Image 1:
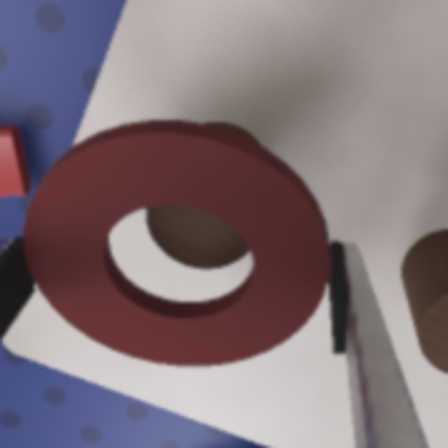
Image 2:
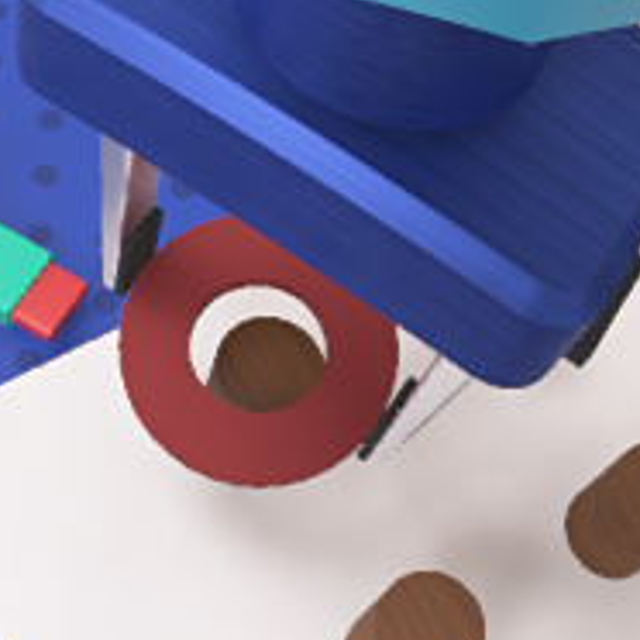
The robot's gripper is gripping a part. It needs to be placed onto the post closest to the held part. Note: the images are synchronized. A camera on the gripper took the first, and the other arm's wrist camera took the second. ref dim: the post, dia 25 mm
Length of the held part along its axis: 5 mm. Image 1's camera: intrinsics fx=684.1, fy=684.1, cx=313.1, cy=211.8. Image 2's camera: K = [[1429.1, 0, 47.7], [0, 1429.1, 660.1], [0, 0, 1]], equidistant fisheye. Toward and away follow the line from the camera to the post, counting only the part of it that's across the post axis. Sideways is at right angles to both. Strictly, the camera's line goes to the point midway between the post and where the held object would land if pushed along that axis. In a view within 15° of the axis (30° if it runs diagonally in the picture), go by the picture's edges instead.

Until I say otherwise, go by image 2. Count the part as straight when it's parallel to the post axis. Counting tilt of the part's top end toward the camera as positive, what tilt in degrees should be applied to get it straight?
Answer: -12°

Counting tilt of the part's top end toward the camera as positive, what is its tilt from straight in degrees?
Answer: 12°

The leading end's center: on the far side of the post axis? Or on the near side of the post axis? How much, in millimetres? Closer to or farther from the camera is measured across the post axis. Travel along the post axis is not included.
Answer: Near side, 2.1 mm

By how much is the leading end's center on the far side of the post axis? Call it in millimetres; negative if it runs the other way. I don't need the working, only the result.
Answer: -2.1
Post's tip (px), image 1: [203, 218]
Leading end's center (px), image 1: [183, 248]
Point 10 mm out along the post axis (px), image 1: [197, 239]
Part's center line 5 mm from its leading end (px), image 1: [179, 264]
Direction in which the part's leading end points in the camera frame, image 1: [0.00, -0.59, 0.81]
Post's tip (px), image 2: [270, 366]
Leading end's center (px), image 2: [258, 351]
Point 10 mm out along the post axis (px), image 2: [278, 347]
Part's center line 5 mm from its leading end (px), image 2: [259, 345]
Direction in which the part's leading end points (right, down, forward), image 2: [0.10, 0.04, 0.99]
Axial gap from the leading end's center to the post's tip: 8.6 mm
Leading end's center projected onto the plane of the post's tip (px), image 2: [251, 367]
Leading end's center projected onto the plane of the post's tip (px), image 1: [189, 230]
